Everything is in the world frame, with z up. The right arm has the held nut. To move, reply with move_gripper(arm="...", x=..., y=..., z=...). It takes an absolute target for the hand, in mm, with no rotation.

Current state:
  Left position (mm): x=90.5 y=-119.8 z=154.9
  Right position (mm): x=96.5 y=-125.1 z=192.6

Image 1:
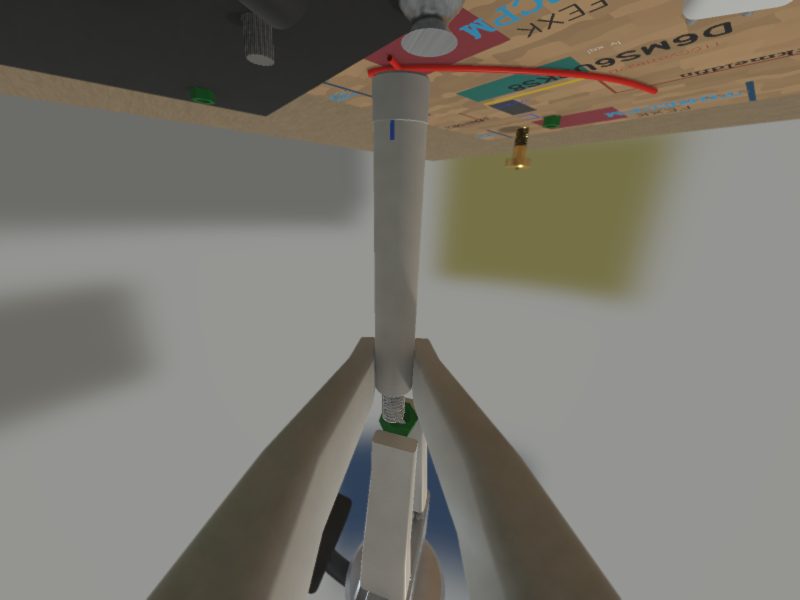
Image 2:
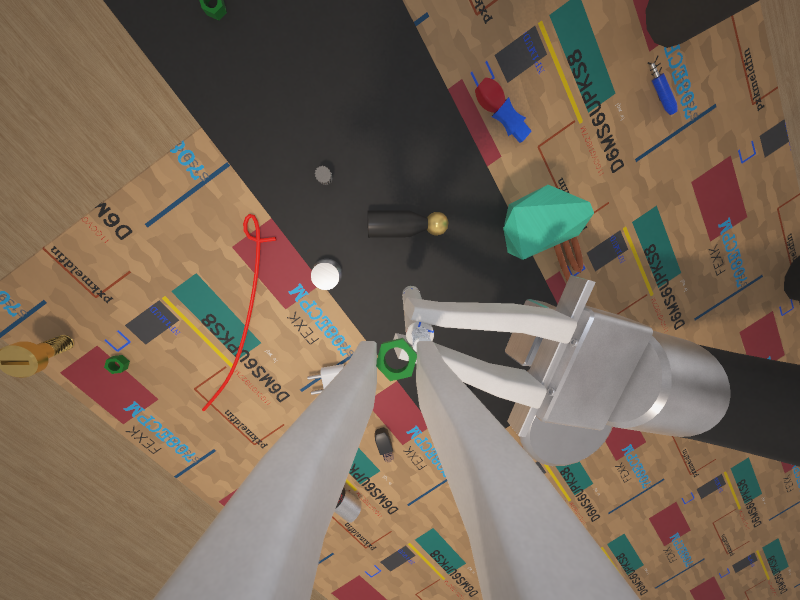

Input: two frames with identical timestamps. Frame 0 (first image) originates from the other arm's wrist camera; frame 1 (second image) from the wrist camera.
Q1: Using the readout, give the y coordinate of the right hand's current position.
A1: -125.1
